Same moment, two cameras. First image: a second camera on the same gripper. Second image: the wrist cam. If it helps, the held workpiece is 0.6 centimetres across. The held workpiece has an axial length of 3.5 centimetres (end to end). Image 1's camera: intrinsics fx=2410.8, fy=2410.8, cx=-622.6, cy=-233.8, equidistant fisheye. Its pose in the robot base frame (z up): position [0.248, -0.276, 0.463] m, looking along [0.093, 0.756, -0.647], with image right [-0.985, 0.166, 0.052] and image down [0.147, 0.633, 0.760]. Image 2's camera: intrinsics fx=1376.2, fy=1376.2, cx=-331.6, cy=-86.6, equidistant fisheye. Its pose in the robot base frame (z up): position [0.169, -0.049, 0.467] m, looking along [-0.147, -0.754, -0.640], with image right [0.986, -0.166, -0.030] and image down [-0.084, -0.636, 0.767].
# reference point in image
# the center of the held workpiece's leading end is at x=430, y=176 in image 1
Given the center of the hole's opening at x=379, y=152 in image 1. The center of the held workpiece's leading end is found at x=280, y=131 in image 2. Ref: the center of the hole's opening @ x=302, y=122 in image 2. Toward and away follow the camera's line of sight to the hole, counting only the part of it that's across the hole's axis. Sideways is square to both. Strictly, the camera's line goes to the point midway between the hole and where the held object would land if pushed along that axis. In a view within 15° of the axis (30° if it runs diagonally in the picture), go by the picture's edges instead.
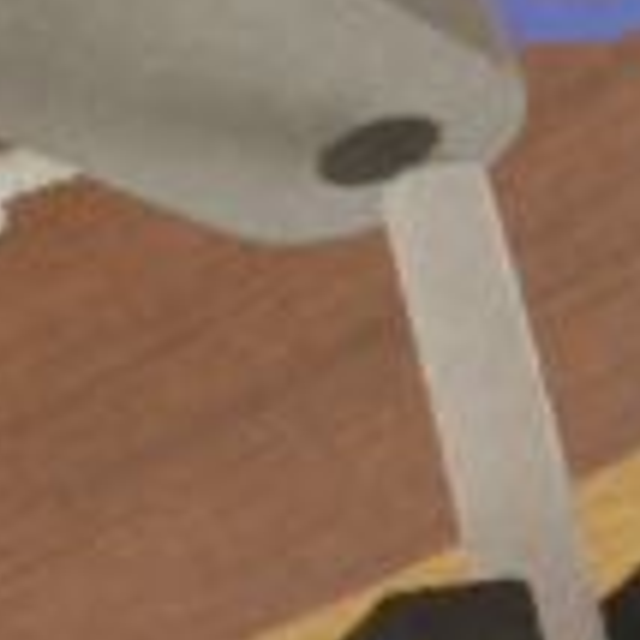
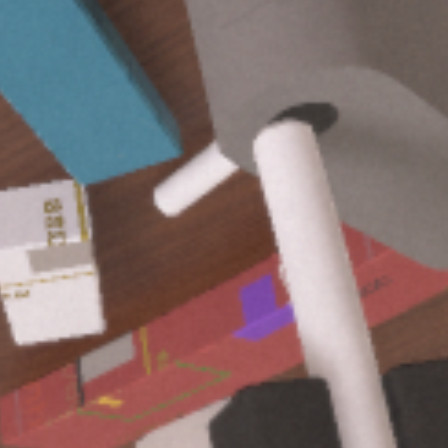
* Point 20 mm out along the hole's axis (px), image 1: x=478, y=485
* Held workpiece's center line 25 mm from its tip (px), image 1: x=536, y=600
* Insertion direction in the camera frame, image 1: [-0.05, -0.76, 0.65]
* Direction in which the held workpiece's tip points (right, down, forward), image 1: [-0.01, -0.76, 0.64]
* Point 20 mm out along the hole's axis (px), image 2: x=346, y=313
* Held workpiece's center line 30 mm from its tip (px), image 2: x=356, y=430
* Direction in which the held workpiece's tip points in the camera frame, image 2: [-0.01, -0.76, 0.64]
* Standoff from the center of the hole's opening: 1 mm
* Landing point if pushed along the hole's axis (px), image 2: x=277, y=118
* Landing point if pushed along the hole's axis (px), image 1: x=423, y=155
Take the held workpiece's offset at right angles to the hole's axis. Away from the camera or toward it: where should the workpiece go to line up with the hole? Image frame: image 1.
Toward it
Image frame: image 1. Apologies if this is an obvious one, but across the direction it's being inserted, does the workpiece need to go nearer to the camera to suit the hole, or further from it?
nearer
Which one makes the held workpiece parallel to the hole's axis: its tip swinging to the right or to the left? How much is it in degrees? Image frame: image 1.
Left, 2°
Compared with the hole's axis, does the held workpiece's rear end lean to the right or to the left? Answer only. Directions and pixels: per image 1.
Left
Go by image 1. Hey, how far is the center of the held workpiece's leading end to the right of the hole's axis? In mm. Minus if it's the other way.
2
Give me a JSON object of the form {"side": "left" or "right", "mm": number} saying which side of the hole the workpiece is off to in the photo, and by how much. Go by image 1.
{"side": "right", "mm": 2}
